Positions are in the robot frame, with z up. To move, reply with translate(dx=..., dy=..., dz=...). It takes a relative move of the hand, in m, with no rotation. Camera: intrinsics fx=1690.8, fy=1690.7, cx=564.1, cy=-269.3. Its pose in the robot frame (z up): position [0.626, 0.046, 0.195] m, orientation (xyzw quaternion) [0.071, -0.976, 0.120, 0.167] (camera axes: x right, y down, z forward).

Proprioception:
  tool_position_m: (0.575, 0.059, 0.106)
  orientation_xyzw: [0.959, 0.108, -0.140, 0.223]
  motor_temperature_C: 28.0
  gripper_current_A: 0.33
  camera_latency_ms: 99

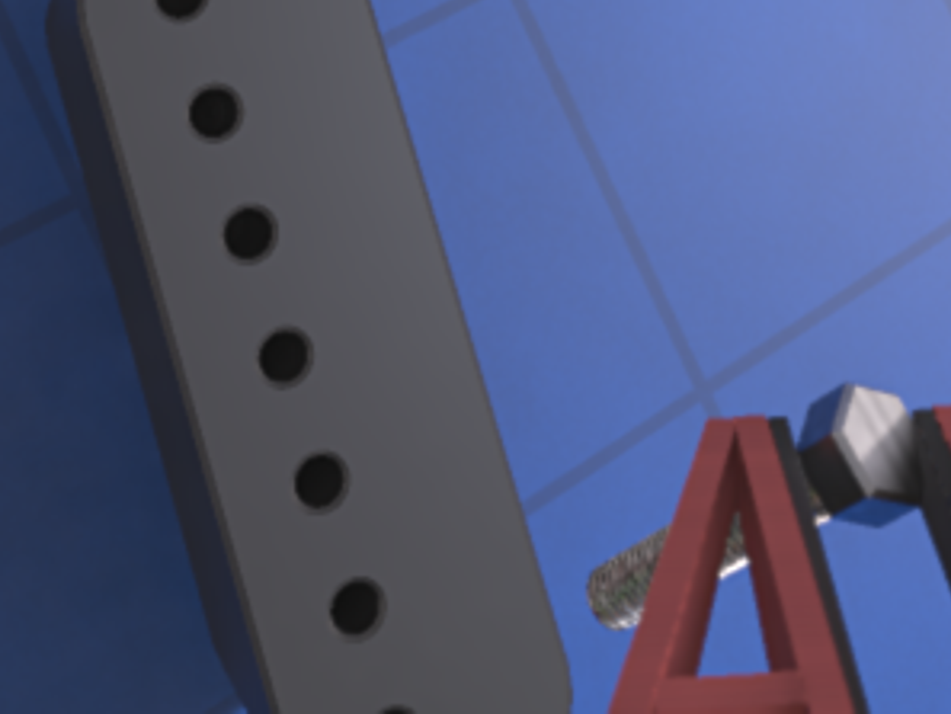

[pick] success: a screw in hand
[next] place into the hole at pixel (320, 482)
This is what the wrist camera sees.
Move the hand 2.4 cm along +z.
translate(dx=0.000, dy=0.000, dz=0.024)
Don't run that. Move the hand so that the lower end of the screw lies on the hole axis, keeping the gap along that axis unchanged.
translate(dx=0.009, dy=0.001, dz=0.000)
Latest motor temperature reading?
28.0 C
